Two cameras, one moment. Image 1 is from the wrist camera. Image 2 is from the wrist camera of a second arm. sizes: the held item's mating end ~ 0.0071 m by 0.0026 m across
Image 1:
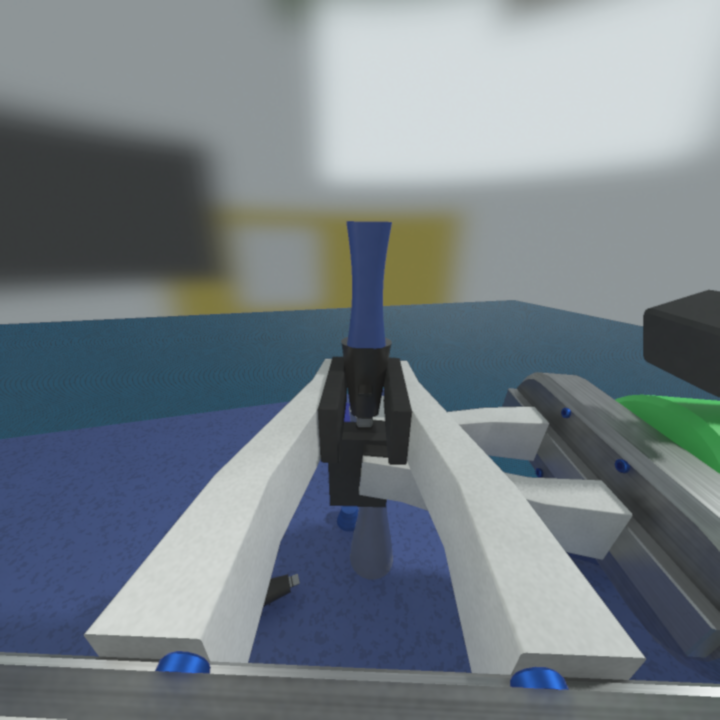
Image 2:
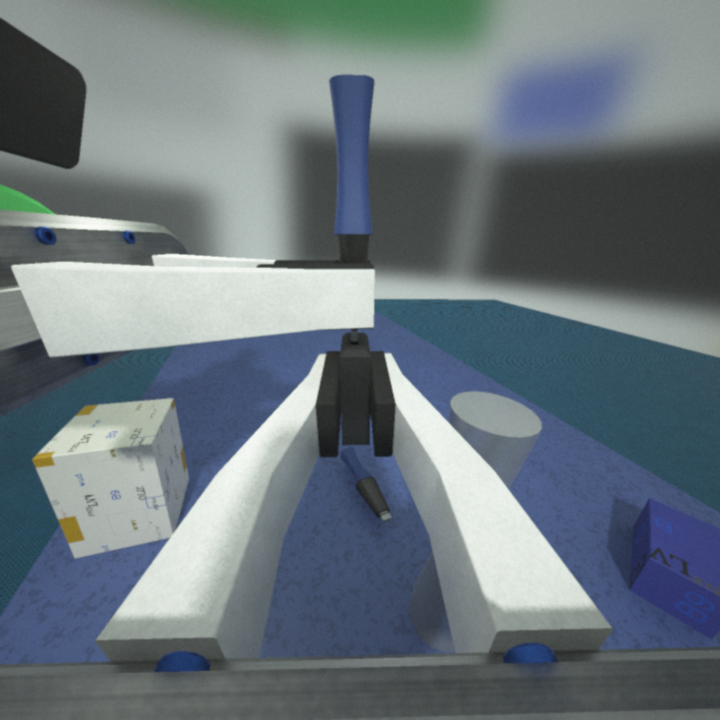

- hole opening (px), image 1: (364, 427)
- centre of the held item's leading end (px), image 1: (364, 425)
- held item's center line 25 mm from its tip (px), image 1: (365, 372)
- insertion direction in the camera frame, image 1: [-0.01, 0.91, 0.42]
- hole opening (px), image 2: (354, 341)
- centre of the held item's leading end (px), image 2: (354, 338)
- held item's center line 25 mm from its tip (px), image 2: (353, 273)
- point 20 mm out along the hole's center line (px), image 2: (353, 290)
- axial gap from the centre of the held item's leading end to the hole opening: 1 mm
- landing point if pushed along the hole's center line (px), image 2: (354, 341)
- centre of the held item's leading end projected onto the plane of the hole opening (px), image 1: (364, 427)
